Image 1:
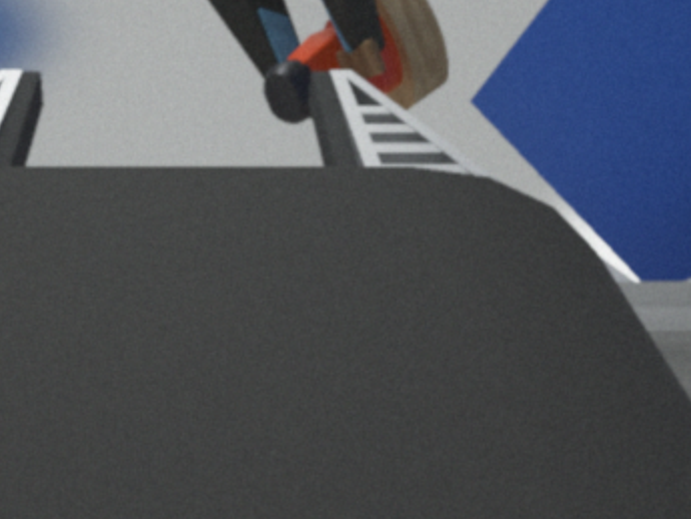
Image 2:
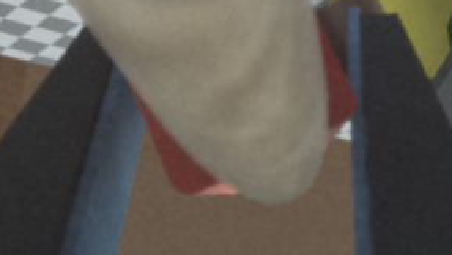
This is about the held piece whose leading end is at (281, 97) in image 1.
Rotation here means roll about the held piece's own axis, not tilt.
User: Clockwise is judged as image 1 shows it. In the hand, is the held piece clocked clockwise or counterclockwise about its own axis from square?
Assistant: Clockwise

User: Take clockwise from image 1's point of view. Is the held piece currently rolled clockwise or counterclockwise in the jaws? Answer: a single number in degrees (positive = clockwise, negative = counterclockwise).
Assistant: 24.3

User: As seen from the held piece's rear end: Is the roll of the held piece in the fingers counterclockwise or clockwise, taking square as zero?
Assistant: Counterclockwise
